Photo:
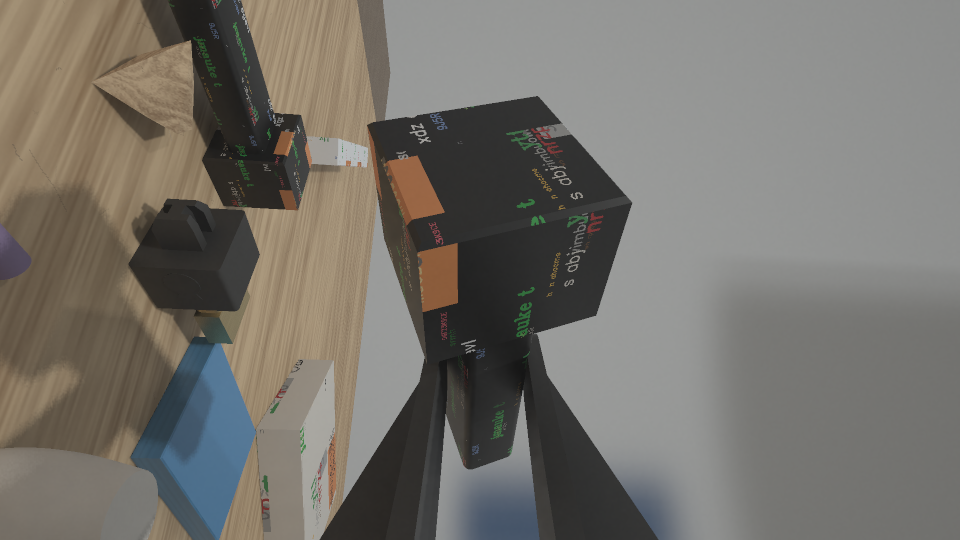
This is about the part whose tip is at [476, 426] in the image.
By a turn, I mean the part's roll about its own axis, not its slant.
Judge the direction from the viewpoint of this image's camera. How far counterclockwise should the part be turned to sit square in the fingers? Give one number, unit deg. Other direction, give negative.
-20
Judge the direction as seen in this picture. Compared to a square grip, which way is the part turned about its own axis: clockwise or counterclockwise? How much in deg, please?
counterclockwise, 20 deg
